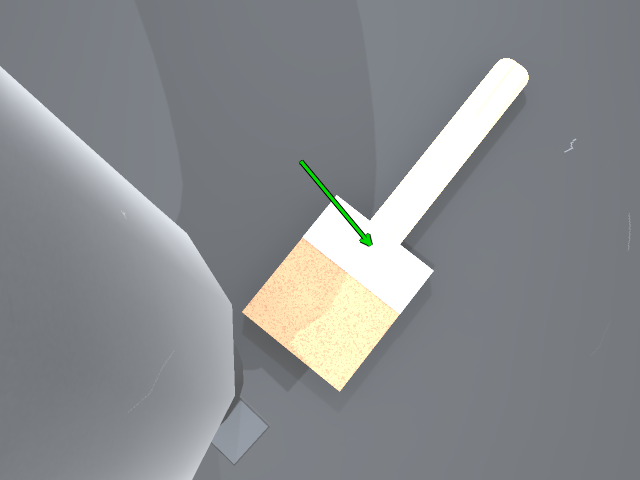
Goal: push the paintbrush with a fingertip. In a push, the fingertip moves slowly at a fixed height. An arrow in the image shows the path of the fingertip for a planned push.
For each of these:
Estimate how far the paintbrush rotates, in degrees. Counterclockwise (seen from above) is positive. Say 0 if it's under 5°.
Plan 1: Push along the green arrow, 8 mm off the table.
10
